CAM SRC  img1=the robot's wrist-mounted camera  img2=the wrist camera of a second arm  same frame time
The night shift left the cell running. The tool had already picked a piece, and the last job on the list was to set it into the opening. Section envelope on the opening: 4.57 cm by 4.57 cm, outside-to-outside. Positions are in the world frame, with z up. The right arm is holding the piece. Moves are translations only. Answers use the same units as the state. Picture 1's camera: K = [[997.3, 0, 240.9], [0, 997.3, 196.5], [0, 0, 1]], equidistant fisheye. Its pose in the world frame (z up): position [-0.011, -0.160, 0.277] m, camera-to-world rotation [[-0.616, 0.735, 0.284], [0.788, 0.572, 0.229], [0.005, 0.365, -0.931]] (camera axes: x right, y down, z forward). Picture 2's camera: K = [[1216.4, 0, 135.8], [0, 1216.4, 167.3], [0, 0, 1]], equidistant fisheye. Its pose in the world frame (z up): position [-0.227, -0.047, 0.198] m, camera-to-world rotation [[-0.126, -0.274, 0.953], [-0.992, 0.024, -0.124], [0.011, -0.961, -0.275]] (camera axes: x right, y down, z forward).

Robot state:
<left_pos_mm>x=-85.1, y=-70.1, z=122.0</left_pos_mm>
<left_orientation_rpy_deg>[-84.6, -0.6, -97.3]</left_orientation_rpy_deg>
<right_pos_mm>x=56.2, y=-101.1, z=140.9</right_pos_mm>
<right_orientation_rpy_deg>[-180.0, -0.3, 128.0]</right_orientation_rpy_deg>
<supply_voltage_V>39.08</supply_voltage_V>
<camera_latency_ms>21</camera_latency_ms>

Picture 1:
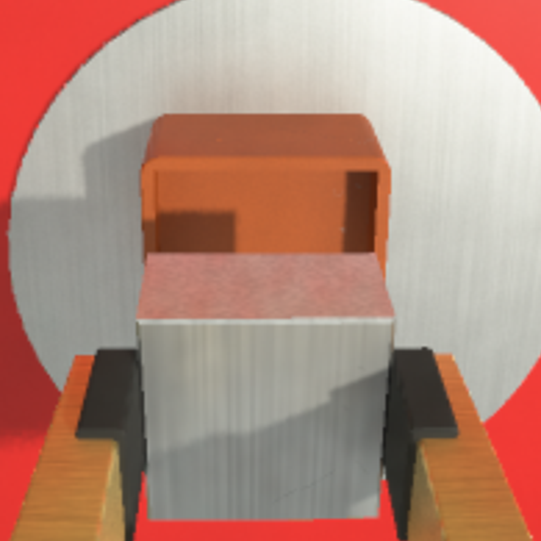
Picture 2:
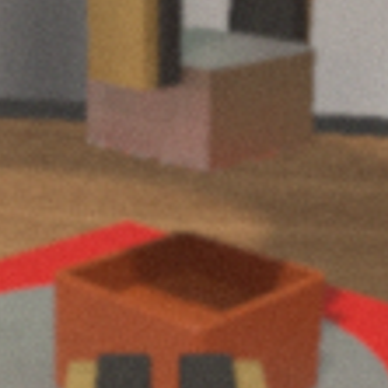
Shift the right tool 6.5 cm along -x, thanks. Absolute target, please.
x=-8.8, y=-101.1, z=140.9
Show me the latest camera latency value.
21 ms
